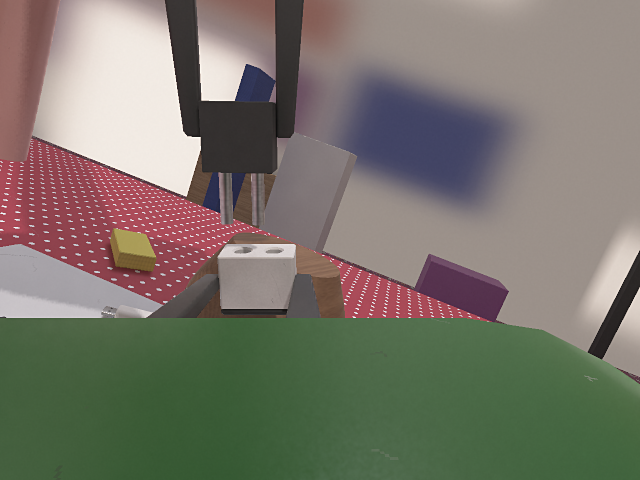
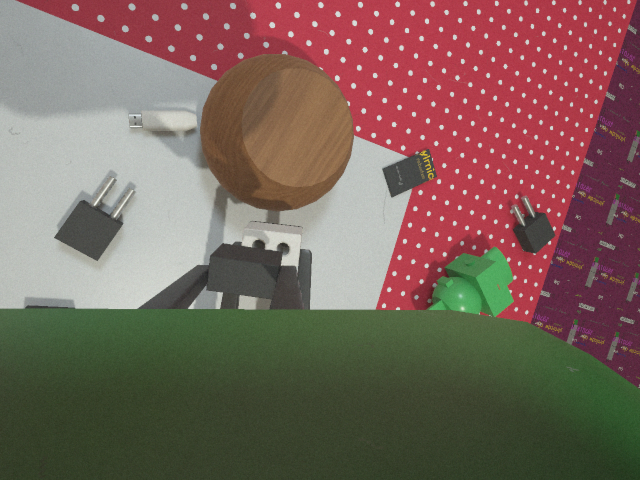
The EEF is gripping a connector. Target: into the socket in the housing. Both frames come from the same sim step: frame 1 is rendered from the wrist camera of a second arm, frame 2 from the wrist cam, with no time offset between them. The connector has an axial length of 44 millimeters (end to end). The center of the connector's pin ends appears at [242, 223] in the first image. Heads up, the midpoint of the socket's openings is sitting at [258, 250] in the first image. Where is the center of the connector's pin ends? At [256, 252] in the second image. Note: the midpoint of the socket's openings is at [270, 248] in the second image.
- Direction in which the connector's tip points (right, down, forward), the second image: [-0.02, -0.18, 0.98]
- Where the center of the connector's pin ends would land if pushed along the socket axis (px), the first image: [244, 250]
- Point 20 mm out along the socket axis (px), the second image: [265, 258]

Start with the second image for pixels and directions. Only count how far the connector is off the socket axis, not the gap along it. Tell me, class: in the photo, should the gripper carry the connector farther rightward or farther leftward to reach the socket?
It should carry it farther rightward.
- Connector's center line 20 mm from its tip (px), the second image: [251, 262]
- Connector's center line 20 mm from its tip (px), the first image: [241, 170]
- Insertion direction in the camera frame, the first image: [0.00, 0.96, 0.29]
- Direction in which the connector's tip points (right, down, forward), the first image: [-0.02, 0.96, 0.27]

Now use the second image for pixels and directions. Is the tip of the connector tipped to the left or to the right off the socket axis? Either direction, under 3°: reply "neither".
neither
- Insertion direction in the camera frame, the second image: [-0.01, -0.20, 0.98]

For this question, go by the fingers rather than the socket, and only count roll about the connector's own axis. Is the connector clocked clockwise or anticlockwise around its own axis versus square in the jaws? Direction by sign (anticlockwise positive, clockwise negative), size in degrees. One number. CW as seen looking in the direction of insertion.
-8
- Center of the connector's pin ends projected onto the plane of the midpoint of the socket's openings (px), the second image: [259, 247]

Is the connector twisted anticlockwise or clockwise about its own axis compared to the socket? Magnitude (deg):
2° clockwise

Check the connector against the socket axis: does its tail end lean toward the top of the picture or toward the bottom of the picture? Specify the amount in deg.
1° up
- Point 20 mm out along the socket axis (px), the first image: [255, 199]

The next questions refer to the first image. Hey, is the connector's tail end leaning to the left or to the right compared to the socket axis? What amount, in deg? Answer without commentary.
1° right

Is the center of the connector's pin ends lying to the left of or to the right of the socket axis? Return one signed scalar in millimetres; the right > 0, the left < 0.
-5.3

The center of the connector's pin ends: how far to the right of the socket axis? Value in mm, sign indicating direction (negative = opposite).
-5.3
